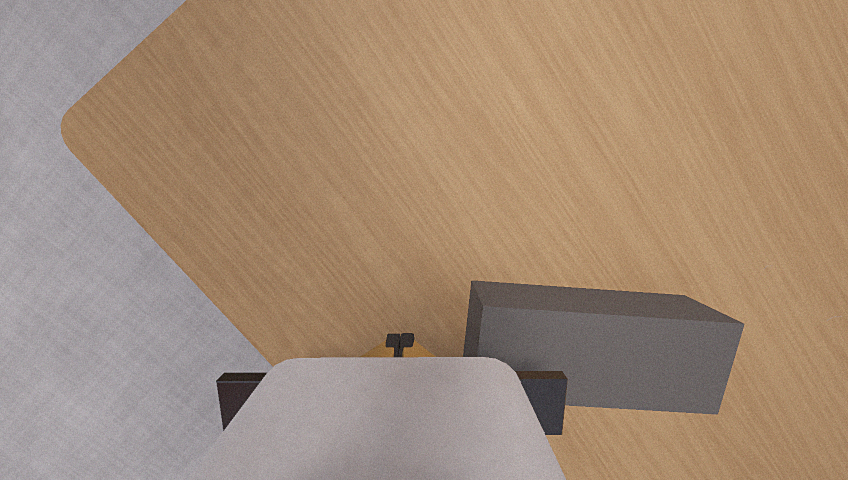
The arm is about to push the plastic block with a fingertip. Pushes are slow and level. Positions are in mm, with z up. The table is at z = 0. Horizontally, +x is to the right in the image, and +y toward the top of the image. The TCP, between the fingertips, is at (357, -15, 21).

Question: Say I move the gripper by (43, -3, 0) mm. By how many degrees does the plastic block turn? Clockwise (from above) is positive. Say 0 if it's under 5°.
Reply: 0

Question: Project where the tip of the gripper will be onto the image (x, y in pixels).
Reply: (486, 348)
